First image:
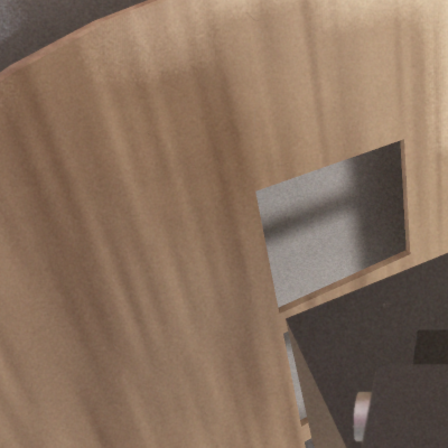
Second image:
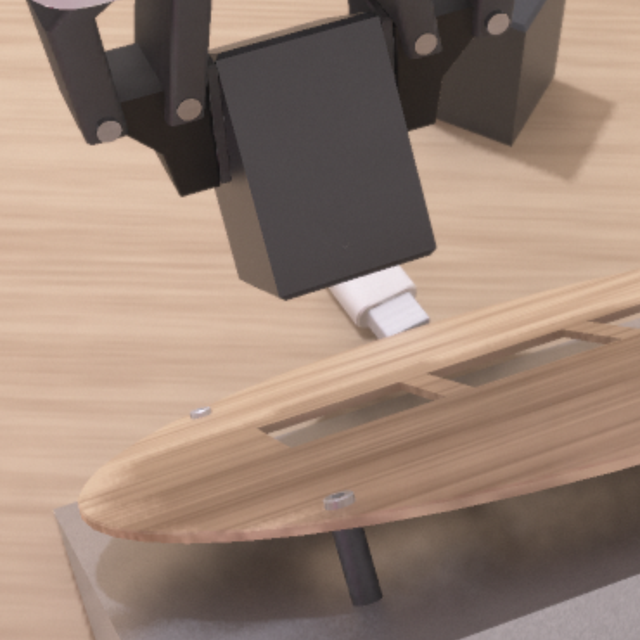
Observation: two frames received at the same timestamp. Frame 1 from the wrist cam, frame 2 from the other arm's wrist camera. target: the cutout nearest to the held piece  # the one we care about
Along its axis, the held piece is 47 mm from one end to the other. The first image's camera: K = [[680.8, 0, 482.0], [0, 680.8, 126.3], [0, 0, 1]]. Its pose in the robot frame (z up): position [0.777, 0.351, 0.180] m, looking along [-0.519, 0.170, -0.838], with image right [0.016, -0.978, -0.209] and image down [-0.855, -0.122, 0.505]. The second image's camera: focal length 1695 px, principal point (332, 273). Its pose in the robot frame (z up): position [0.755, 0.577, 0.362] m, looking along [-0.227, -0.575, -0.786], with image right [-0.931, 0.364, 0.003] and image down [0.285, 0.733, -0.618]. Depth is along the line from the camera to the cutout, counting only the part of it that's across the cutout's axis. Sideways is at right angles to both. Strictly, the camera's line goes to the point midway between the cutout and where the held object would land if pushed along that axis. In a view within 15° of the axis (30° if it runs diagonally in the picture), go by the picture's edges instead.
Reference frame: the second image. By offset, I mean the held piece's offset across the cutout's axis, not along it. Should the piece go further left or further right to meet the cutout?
left
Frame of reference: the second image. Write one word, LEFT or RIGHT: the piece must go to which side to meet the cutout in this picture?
LEFT
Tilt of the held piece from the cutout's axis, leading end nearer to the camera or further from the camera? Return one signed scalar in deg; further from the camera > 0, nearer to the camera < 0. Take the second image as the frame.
5
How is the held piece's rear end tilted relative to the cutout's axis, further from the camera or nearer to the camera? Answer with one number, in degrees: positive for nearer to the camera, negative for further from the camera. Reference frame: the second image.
5
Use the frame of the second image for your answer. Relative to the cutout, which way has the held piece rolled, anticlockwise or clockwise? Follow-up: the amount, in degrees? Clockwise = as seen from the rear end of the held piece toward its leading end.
anticlockwise, 1°
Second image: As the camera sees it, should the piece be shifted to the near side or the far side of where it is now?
the far side
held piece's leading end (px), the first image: (383, 341)
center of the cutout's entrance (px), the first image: (341, 226)
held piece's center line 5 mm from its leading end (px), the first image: (395, 360)
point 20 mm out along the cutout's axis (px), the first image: (388, 281)
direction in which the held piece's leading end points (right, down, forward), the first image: [-0.52, -0.45, 0.73]
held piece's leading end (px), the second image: (336, 269)
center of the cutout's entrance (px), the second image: (348, 413)
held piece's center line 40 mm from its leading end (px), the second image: (284, 72)
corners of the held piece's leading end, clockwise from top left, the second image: (247, 283), (381, 241), (430, 255), (285, 301)
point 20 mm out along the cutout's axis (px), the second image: (321, 318)
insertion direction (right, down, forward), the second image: [0.27, 0.96, 0.09]
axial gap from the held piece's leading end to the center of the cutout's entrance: 29.1 mm
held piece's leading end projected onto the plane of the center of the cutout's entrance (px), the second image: (375, 410)
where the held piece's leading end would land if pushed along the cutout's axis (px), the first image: (316, 252)
